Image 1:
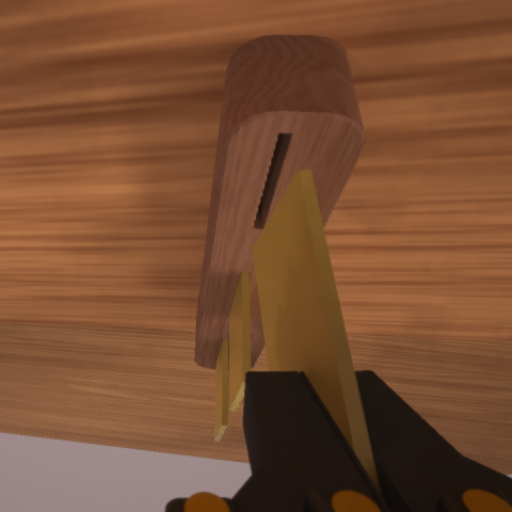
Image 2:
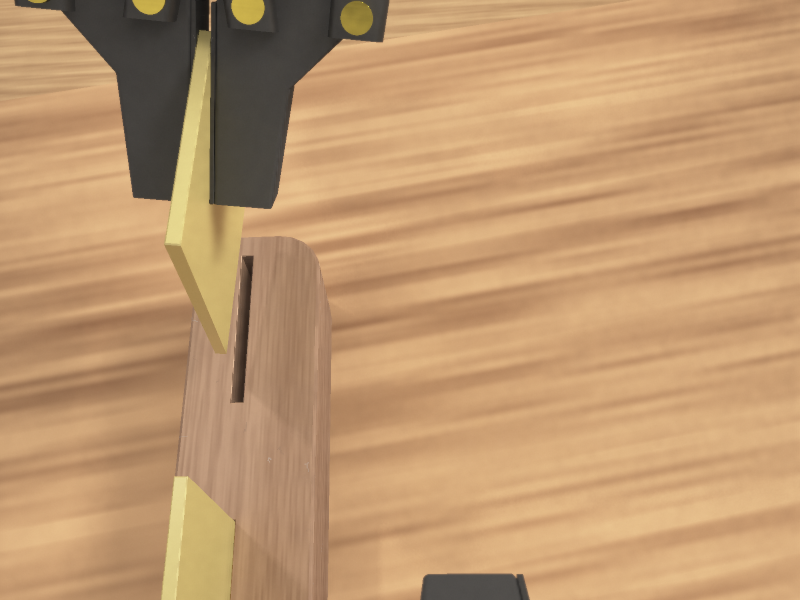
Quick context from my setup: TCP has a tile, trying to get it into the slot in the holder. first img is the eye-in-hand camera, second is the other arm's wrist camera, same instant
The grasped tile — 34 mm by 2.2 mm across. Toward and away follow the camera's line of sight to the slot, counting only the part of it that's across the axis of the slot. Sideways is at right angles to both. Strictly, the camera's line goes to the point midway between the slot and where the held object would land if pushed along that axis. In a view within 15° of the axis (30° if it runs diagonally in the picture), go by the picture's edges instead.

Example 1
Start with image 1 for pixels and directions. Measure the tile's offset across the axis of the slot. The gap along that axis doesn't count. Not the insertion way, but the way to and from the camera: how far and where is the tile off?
6 mm too close to the camera
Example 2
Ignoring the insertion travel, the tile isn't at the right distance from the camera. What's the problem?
It's too close to the camera.
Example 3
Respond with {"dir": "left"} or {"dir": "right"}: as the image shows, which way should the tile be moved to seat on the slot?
{"dir": "left"}
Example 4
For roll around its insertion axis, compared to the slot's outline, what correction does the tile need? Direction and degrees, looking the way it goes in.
Counterclockwise 4°
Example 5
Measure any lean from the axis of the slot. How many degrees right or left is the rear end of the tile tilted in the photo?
5° right.
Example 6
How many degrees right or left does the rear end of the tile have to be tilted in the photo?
5° left.
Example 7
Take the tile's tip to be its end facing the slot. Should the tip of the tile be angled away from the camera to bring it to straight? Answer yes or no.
yes
